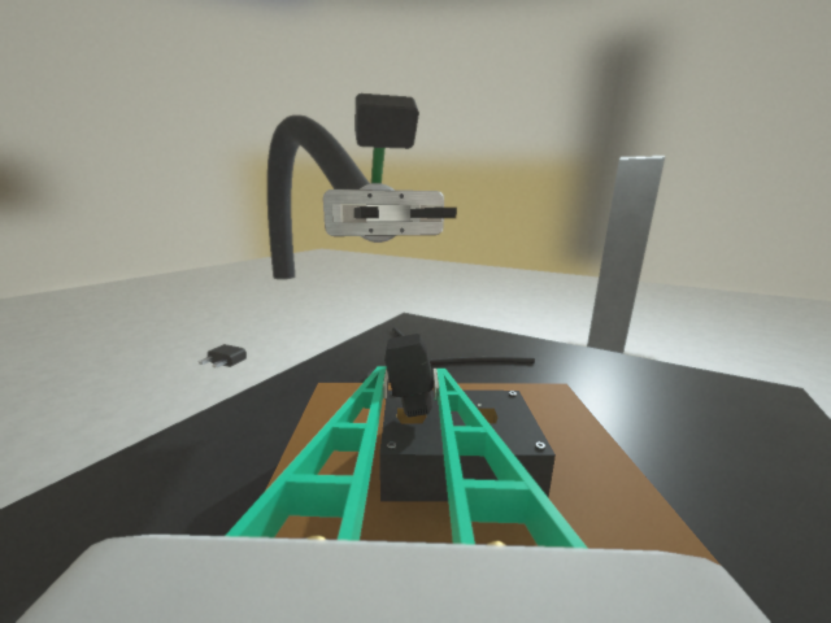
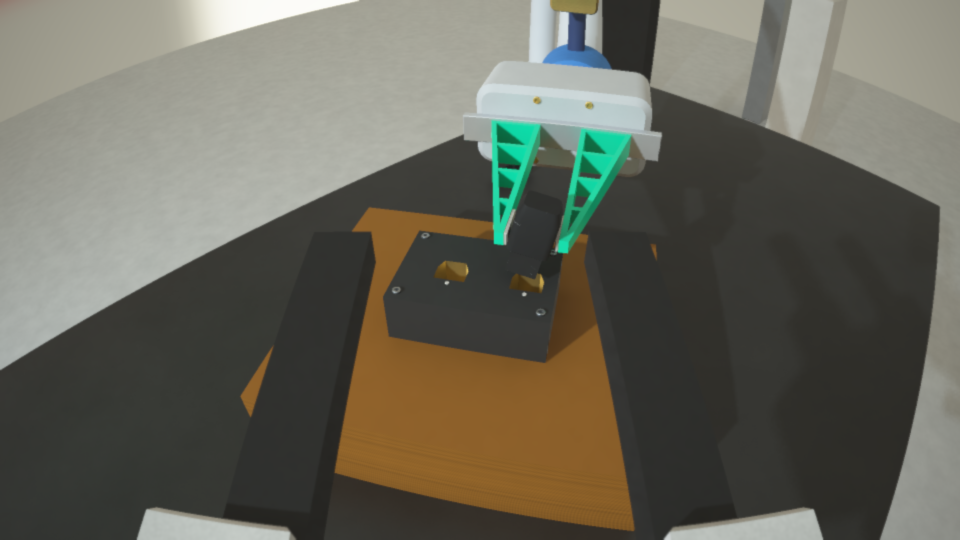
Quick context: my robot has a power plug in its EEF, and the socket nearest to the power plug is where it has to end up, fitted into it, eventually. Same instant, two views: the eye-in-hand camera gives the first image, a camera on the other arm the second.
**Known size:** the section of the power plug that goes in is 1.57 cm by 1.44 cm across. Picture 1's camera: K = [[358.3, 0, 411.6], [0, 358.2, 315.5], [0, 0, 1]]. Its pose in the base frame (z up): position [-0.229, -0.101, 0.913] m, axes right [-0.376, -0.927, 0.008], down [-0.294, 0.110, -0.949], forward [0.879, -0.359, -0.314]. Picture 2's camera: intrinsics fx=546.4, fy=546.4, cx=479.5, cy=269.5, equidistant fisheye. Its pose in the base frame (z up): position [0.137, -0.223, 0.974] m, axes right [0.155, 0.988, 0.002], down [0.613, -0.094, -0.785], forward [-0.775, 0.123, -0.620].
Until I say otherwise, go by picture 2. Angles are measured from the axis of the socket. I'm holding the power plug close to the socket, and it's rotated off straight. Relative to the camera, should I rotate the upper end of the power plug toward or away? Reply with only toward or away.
away
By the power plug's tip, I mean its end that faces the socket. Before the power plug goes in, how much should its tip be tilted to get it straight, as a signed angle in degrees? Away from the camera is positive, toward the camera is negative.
-2°
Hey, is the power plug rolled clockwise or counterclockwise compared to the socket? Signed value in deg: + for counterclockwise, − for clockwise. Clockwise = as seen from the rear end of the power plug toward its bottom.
-1
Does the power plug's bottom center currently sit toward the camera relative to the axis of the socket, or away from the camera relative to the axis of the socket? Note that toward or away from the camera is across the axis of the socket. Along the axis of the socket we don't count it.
Away
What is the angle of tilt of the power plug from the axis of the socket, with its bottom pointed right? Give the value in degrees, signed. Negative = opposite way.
-11
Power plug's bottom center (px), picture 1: (418, 408)
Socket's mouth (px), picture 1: (411, 415)
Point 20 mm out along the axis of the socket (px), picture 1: (411, 383)
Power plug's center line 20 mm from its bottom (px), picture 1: (411, 375)
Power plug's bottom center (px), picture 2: (522, 266)
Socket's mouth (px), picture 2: (527, 281)
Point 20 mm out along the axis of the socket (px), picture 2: (529, 249)
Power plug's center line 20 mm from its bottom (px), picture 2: (532, 235)
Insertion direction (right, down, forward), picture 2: [0.00, 0.78, 0.62]
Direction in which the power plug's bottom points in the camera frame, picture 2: [-0.20, 0.74, 0.65]
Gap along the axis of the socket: 6.6 mm
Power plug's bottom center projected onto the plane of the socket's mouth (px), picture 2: (521, 276)
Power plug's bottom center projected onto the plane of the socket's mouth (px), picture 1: (418, 419)
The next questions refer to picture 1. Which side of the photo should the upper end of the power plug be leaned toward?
The right.
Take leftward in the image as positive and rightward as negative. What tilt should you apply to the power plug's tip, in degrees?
12°
